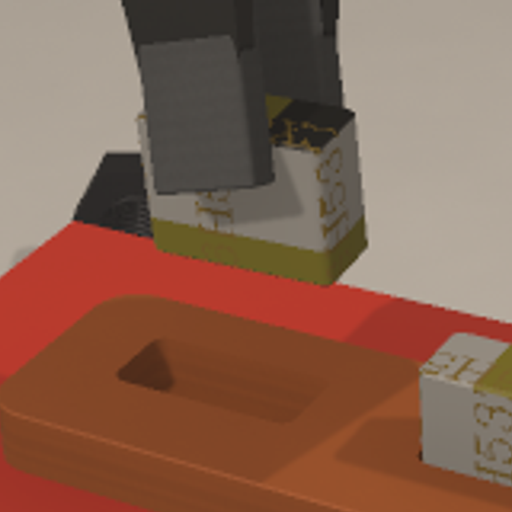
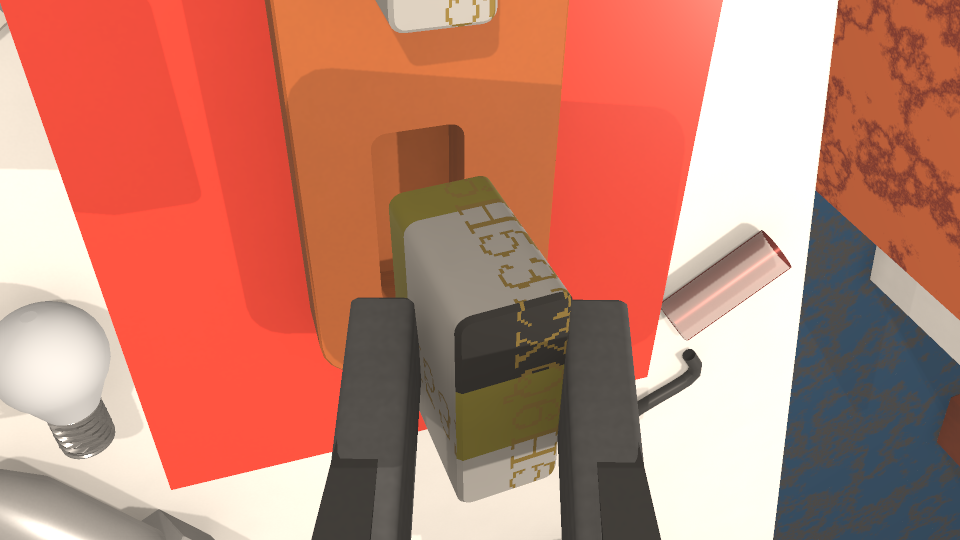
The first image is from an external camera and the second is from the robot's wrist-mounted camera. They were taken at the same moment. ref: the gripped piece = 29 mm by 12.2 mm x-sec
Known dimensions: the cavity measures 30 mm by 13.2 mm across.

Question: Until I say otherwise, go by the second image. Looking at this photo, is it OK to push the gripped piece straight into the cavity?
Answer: No. Swing the gripped piece's rear end 3° to the left, pivoting on its leading end. Move the gripped piece 1 mm to the right and 7 mm further from the camera. Then slide it straight in.
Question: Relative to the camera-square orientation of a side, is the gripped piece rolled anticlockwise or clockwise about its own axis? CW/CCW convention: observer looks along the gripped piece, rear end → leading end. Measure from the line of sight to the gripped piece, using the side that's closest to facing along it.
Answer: Clockwise
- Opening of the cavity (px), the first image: [221, 379]
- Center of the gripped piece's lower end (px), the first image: [260, 248]
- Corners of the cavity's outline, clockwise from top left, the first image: [110, 377], [158, 335], [334, 381], [288, 426]
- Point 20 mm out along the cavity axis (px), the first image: [211, 259]
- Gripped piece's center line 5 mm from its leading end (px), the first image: [256, 218]
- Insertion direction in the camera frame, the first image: [0.09, 0.88, 0.46]
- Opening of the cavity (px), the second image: [420, 219]
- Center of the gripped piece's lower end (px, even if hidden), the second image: [442, 280]
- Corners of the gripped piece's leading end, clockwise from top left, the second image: [391, 196], [485, 175], [483, 348], [404, 370]
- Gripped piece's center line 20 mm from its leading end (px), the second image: [505, 396]
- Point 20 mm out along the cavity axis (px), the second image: [460, 306]
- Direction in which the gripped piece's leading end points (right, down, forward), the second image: [-0.37, -0.60, 0.71]
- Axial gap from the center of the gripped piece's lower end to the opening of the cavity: 22 mm
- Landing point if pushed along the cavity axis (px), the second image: [399, 185]
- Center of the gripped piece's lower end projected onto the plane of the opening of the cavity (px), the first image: [269, 379]
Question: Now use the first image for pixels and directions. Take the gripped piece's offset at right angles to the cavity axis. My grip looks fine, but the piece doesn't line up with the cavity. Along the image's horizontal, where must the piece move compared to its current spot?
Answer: To the left of it.
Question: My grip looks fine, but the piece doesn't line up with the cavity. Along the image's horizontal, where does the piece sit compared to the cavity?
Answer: To the right of it.
